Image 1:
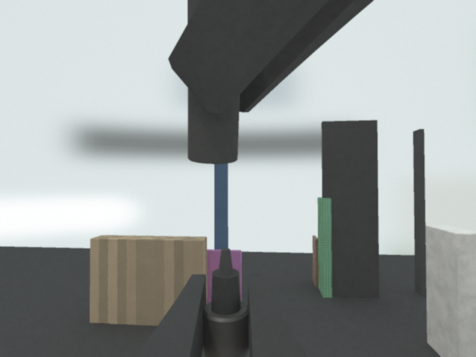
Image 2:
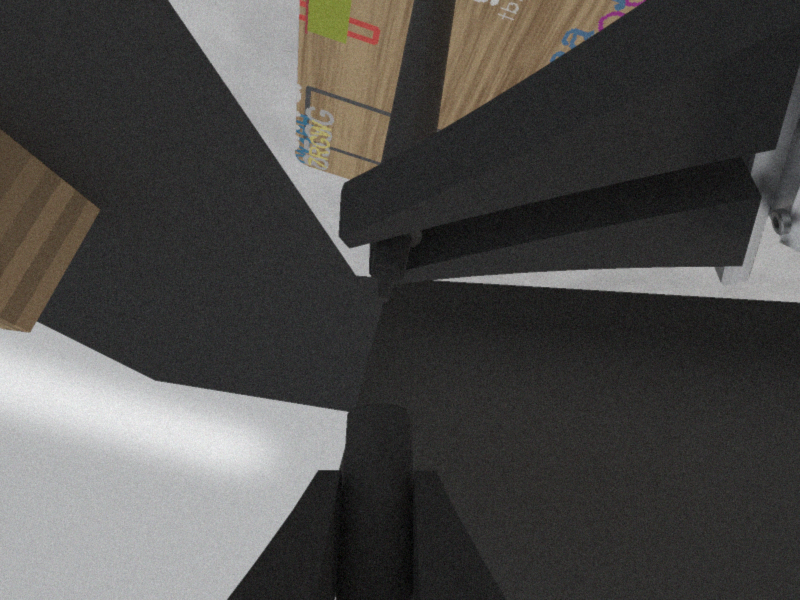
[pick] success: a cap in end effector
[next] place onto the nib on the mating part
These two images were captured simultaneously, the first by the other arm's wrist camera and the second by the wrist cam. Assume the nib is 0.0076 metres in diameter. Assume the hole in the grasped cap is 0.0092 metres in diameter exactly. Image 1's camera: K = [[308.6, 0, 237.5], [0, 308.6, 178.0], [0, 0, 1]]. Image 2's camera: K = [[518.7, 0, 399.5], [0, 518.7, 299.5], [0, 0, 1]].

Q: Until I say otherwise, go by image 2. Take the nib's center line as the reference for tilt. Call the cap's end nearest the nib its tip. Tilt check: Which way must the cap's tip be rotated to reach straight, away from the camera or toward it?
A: The tip must be rotated 6° toward the camera.

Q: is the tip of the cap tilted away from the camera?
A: yes

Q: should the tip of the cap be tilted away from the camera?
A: no

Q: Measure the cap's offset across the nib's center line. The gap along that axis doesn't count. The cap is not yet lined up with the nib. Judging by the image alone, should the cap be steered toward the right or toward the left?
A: Toward the left

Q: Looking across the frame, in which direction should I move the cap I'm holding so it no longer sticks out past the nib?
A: To the left.

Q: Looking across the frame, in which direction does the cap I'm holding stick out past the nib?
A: To the right.

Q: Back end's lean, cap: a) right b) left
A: a

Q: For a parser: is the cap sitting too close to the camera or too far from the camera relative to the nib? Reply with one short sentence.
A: It is too far from the camera.
